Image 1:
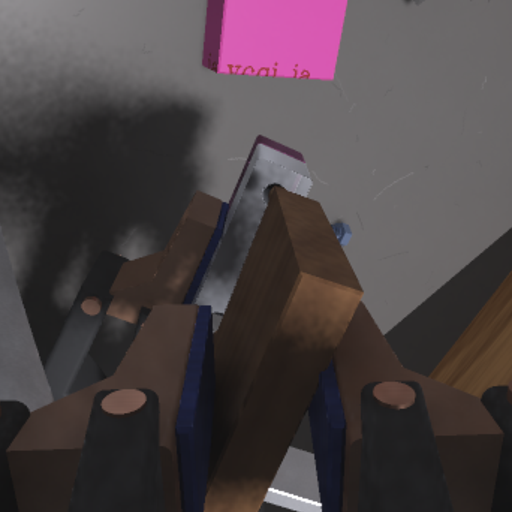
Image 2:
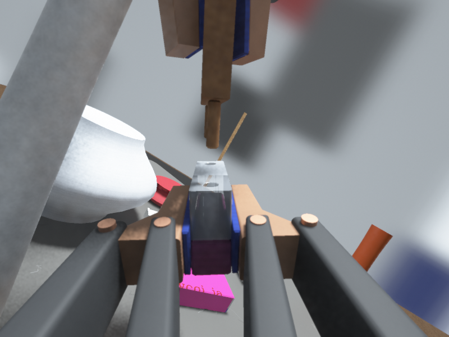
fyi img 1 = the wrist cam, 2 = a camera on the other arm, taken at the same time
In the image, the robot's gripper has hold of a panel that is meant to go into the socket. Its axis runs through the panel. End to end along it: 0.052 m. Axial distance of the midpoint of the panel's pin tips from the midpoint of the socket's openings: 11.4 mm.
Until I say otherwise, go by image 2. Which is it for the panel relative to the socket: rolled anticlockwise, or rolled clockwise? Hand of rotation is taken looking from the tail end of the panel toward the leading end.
Anticlockwise

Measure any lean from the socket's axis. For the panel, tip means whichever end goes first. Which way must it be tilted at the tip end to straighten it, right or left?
right

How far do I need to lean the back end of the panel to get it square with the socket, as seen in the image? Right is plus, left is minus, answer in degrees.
-3°

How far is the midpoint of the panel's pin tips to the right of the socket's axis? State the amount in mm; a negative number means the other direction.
0

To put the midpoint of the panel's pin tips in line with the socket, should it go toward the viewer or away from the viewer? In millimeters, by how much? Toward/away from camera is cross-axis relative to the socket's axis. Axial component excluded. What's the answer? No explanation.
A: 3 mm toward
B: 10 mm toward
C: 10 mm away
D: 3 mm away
A

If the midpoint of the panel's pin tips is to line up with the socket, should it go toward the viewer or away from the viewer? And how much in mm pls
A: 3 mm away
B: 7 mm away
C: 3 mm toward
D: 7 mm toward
C

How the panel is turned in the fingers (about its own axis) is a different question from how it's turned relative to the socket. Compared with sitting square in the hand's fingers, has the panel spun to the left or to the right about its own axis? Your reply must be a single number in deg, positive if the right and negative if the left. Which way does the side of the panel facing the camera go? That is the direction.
-22
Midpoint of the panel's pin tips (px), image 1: (248, 268)
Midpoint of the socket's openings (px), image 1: (244, 261)
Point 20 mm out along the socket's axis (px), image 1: (242, 298)
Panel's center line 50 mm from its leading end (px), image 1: (265, 420)
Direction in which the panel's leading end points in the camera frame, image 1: [-0.12, -0.40, 0.91]
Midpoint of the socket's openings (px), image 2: (210, 172)
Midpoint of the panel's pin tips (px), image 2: (209, 142)
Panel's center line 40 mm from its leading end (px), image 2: (215, 30)
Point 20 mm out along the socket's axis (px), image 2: (209, 120)
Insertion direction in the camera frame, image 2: [0.00, 0.98, 0.22]
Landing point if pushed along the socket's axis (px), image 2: (210, 170)
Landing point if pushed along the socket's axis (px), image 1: (249, 249)

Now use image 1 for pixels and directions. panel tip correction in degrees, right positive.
3
